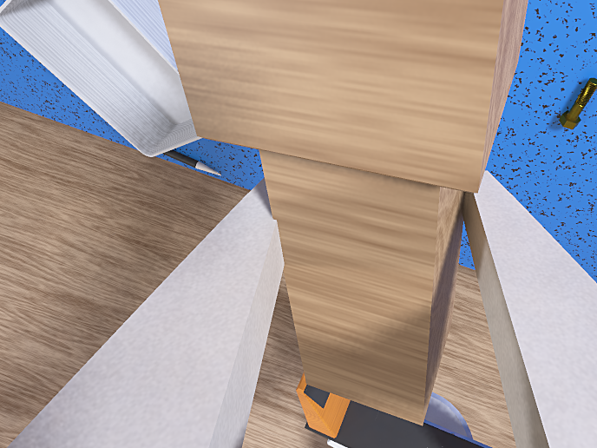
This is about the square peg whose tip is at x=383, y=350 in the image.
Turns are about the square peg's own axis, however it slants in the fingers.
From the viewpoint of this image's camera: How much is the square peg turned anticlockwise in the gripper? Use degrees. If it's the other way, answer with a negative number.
-20
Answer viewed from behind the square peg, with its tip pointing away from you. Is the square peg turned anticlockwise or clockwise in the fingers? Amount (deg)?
20° clockwise
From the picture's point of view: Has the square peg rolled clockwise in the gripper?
yes
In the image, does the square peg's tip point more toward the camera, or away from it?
away
